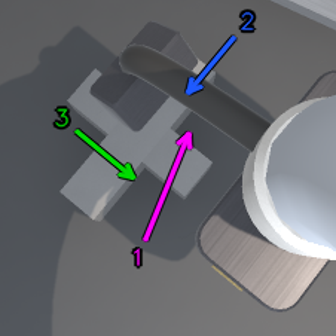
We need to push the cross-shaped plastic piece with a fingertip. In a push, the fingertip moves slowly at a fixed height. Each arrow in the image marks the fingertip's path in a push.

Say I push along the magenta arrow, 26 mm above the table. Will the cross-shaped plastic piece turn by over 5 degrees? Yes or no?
Yes

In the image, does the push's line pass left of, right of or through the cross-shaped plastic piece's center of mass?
Right of it

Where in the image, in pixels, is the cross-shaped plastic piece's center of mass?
(140, 135)

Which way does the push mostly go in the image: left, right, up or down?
up

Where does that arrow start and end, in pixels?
From (145, 239) to (188, 134)
